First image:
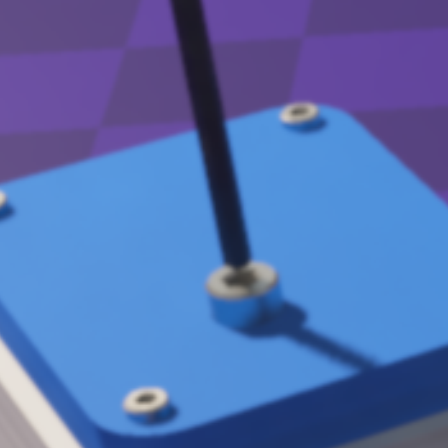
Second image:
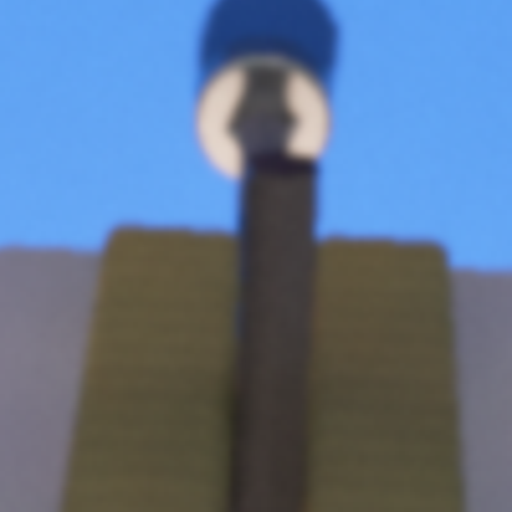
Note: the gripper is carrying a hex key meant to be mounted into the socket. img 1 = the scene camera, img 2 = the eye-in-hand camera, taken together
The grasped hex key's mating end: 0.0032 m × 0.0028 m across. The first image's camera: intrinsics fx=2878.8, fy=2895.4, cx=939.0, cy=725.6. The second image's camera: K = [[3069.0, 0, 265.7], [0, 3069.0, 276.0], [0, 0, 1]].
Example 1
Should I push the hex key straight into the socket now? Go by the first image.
No. Turn the hex key 20 degrees clockwise, as seen from its back end. Then slide it straight in.
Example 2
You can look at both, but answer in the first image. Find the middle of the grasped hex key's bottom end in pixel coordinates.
[238, 263]
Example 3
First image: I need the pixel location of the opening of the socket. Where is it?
[241, 278]
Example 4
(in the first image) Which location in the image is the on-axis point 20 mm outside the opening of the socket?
[207, 105]
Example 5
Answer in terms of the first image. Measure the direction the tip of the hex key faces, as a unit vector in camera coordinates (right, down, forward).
[0.03, 0.79, 0.61]
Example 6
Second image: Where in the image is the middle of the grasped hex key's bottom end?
[263, 136]
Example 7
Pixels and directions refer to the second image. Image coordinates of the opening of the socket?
[263, 124]
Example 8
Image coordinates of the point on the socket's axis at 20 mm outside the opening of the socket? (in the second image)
[263, 260]
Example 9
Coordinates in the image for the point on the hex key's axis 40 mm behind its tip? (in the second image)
[262, 452]
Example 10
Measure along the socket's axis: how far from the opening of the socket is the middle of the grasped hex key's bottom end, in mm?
1.7 mm
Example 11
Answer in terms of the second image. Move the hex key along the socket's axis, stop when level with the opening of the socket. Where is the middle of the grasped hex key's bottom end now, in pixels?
[263, 125]
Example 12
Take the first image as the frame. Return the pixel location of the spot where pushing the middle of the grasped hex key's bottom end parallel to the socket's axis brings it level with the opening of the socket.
[241, 277]
